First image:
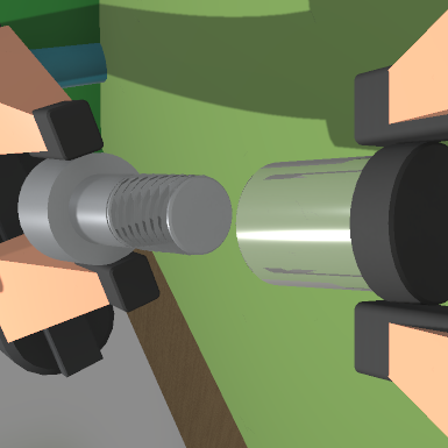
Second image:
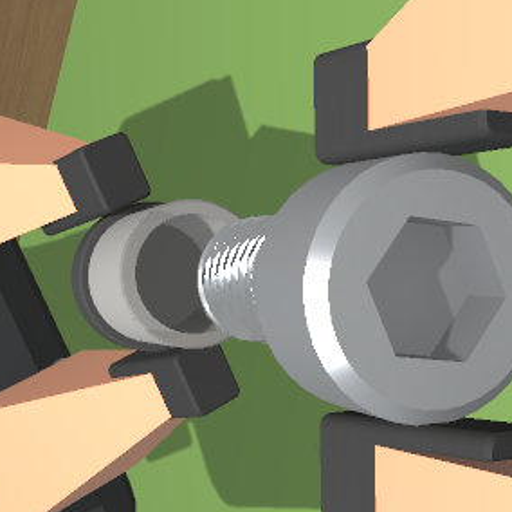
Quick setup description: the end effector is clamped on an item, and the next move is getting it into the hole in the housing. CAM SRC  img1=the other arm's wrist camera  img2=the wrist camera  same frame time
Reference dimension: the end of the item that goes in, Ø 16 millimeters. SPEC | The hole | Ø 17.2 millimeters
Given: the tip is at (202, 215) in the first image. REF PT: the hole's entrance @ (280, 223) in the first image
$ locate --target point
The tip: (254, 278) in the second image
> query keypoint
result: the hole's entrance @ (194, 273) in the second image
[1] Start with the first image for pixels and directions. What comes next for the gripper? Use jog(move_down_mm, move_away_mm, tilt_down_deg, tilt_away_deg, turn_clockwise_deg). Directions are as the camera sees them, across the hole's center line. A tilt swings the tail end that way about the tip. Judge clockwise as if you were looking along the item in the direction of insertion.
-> jog(1.6, -1.3, 3, -1, 0)
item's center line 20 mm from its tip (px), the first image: (141, 211)
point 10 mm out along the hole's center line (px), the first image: (241, 223)
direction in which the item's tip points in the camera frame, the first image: [0.80, 0.05, -0.60]
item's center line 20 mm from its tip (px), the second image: (315, 282)
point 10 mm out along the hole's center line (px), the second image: (213, 272)
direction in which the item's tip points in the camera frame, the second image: [-0.42, -0.04, 0.91]
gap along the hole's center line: 0.0221 m
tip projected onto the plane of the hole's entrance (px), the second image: (207, 280)
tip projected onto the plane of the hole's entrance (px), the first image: (286, 214)
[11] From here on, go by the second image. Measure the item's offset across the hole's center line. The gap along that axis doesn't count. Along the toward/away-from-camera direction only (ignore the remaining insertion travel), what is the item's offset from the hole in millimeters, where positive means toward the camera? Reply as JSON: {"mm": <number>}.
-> {"mm": -1.8}
